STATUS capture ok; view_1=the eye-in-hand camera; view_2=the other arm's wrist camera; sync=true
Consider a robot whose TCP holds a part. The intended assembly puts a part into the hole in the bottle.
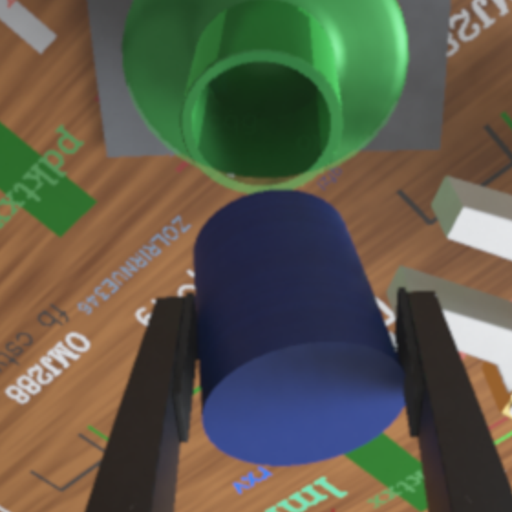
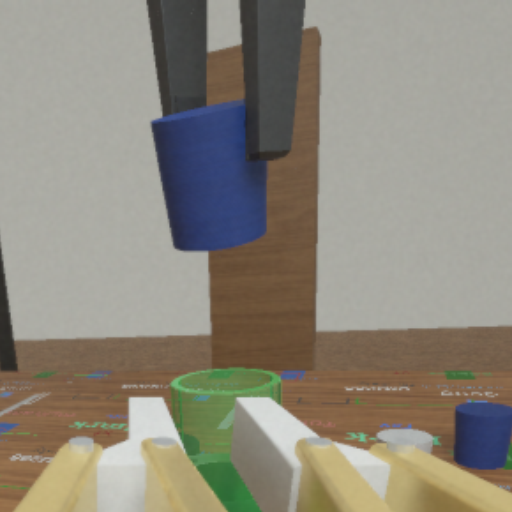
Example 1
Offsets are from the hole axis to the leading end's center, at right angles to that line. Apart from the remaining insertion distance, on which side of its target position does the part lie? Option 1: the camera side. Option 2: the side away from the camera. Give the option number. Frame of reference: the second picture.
1
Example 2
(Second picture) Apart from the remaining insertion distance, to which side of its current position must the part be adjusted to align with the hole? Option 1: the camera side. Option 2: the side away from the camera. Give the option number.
2
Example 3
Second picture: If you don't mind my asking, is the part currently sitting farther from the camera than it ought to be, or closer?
closer
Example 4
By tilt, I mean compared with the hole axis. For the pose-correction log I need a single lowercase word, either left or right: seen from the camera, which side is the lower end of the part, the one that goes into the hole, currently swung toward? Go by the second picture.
right
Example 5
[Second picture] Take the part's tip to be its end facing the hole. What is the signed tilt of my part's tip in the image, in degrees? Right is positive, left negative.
3°
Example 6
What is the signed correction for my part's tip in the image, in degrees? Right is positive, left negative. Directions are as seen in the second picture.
-3°
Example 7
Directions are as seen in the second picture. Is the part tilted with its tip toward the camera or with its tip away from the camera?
It's tilted 13° with its tip away from the camera.
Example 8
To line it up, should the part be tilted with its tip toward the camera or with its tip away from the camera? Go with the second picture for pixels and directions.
Tilt it 13° with its tip toward the camera.
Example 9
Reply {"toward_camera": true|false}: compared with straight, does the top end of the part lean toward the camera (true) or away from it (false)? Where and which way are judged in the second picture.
{"toward_camera": true}
